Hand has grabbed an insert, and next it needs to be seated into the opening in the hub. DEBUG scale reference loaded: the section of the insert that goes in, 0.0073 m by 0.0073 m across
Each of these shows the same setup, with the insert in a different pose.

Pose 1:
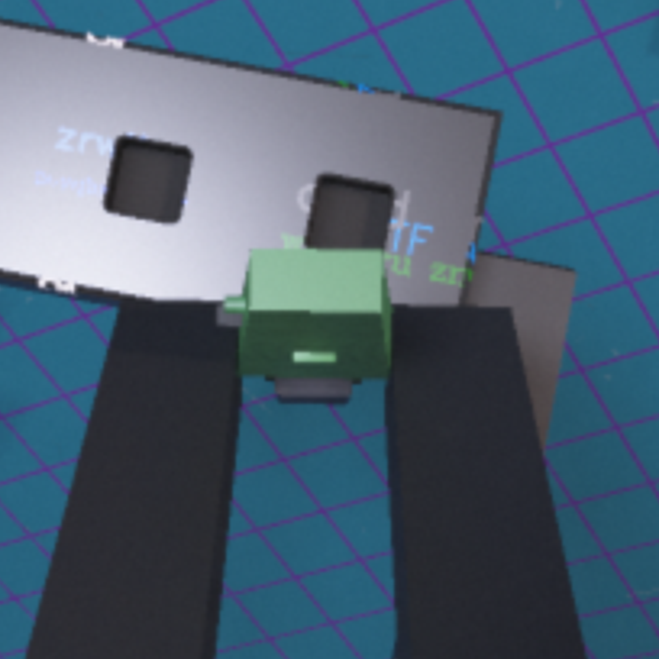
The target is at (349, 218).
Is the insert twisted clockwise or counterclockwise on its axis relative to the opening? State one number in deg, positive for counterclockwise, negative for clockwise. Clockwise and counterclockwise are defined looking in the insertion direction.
10

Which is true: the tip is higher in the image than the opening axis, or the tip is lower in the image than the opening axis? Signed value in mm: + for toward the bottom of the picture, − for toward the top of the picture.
16

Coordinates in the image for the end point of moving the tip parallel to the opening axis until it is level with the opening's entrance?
(314, 371)

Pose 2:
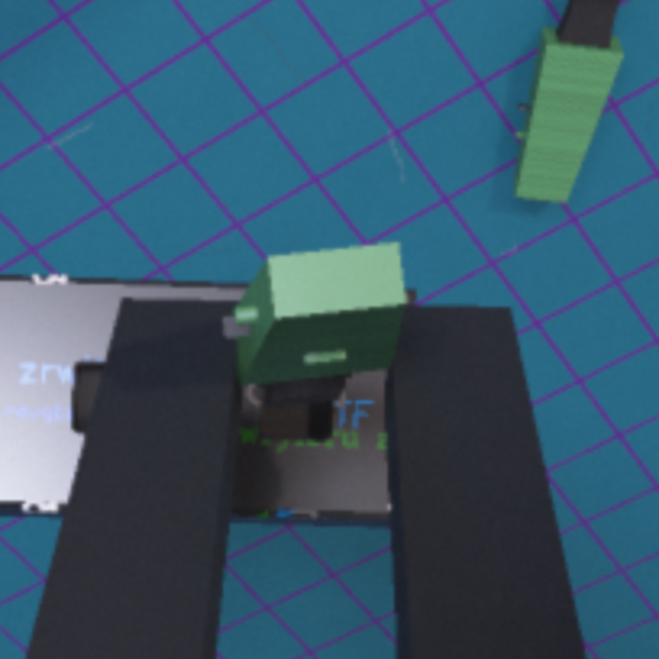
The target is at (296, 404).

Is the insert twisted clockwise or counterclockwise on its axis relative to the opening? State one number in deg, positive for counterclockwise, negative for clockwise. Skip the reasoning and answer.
8

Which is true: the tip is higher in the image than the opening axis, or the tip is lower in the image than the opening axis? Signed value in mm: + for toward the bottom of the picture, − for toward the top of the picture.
0

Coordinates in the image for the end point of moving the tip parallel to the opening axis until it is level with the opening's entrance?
(285, 401)

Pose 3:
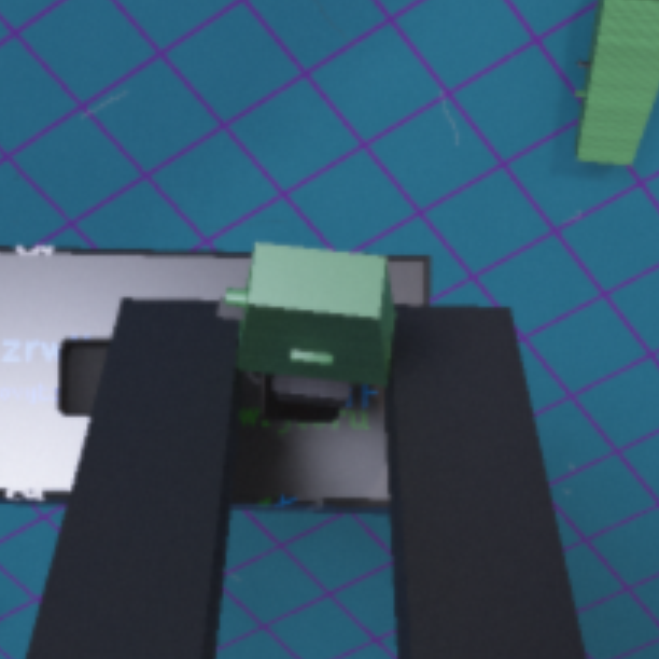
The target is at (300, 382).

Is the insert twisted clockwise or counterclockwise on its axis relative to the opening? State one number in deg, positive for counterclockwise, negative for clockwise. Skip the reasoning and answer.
-5

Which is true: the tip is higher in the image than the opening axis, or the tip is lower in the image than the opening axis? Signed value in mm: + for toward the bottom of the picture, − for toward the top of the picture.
0

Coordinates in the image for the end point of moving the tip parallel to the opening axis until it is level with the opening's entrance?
(314, 381)

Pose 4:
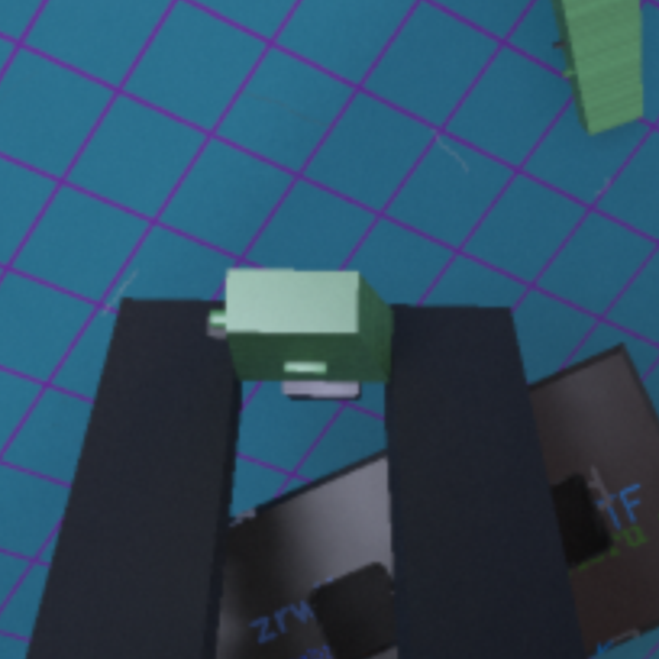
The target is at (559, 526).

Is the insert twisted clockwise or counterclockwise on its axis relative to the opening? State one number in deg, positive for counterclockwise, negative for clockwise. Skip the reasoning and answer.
-26

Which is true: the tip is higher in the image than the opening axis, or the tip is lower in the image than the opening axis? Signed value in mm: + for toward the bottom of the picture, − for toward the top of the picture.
-16

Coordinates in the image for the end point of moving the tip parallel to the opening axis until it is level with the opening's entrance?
(325, 365)

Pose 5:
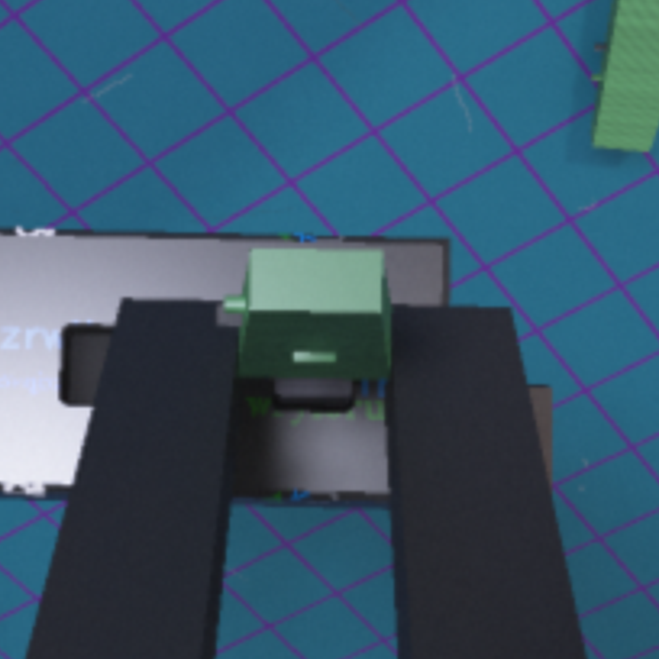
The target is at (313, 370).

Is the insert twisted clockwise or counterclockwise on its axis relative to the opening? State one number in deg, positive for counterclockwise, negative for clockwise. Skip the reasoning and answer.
0

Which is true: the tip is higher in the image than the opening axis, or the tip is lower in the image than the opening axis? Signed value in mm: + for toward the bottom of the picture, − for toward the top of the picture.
0

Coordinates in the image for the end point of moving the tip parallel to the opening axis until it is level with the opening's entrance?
(313, 370)

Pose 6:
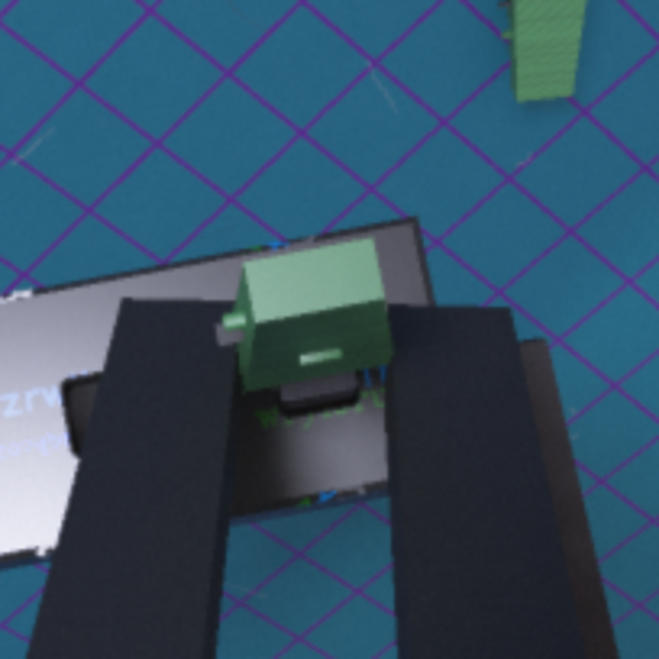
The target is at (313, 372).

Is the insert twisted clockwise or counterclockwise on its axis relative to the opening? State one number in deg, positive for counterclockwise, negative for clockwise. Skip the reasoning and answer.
0

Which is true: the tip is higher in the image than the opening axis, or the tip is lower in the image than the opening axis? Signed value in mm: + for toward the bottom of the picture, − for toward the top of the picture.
0

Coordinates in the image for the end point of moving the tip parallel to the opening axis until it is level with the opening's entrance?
(312, 372)

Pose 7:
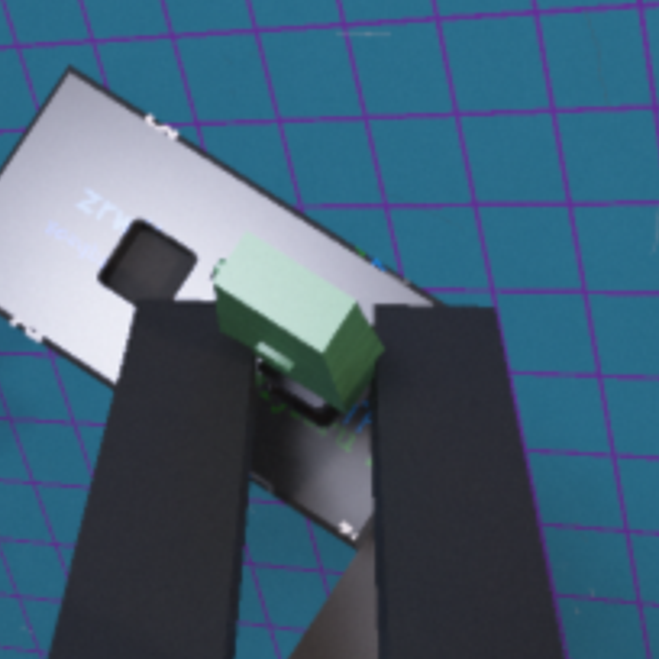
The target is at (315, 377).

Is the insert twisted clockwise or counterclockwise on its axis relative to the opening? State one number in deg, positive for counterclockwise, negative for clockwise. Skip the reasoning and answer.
0

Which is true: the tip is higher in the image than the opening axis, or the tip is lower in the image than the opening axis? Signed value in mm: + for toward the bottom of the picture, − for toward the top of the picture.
0

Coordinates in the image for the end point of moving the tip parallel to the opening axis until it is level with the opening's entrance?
(315, 377)

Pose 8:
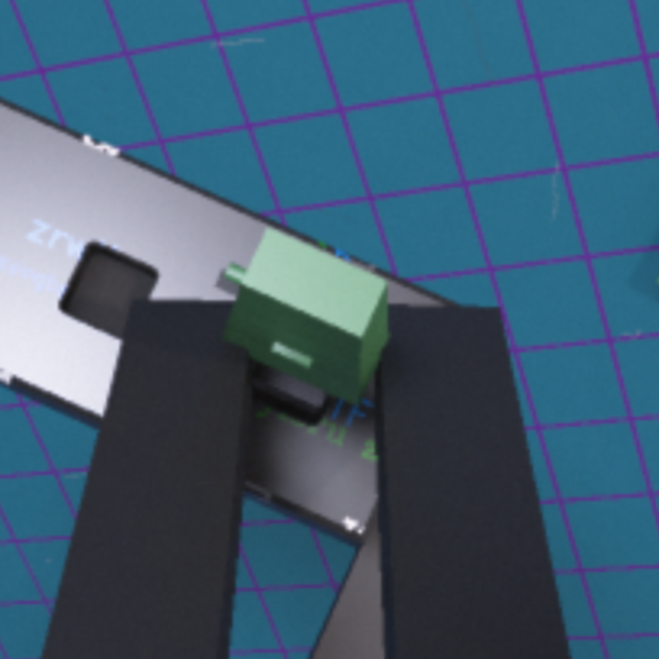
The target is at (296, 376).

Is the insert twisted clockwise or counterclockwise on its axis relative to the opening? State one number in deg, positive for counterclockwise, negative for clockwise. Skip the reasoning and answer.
0

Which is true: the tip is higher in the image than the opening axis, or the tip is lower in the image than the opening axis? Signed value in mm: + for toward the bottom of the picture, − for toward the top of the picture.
0

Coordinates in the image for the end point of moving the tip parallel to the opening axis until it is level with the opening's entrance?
(297, 375)
